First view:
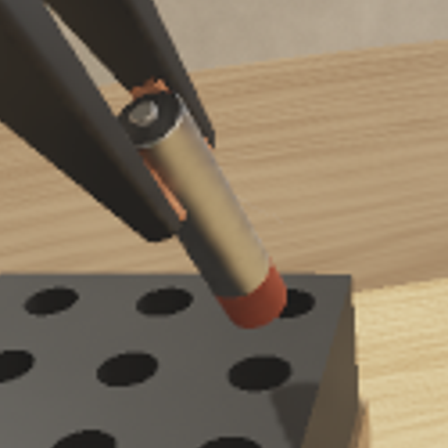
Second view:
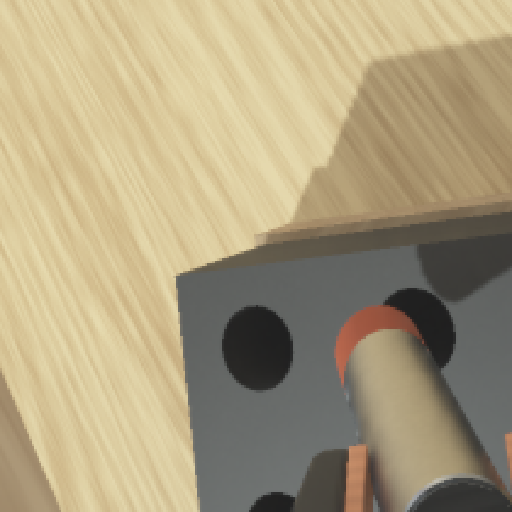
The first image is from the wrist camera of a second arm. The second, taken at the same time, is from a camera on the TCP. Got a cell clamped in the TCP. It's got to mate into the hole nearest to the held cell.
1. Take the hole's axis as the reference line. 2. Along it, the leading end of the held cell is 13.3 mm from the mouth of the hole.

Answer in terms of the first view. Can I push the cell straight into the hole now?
Not yet. Tilt the cell's tail end 16 degrees right and 24 degrees to the far side, pivoting on its tip. Shift the cell 0.9 mm left. Then slide it straight in.
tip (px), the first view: [257, 302]
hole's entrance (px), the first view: [259, 373]
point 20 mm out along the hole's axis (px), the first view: [247, 266]
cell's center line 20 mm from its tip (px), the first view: [212, 226]
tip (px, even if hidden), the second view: [378, 350]
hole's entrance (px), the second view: [415, 332]
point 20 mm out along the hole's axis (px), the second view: [363, 372]
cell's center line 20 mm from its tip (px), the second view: [407, 419]
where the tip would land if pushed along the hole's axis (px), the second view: [411, 325]
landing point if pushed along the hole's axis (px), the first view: [265, 372]
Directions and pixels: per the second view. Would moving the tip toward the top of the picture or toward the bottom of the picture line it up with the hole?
down
